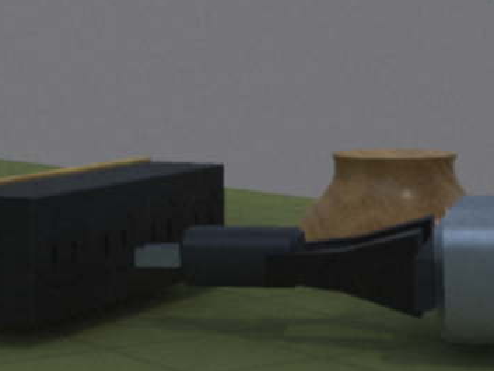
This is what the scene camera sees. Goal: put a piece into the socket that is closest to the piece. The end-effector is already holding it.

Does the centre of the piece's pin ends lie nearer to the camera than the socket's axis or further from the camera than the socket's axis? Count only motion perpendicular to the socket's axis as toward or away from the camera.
further
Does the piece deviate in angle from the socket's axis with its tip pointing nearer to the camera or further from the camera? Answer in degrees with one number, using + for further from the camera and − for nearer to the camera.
-13
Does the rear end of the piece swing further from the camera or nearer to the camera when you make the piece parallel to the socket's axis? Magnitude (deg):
nearer, 13°
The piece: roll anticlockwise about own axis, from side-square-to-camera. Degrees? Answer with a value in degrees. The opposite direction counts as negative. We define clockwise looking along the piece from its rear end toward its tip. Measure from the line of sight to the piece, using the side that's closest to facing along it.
+8
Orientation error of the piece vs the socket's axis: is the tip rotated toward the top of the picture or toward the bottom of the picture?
down
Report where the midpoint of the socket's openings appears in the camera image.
[115, 241]
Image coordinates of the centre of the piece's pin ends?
[140, 255]
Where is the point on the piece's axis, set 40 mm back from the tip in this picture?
[249, 256]
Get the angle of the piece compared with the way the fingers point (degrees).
0°
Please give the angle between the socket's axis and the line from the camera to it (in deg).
60°
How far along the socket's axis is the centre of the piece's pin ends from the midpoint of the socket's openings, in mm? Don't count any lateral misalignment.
10 mm
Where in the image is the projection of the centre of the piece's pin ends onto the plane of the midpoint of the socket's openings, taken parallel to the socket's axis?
[117, 253]
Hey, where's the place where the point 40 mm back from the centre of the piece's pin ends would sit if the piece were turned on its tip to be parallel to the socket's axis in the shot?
[240, 262]
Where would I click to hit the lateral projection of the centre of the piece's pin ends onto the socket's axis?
[138, 243]
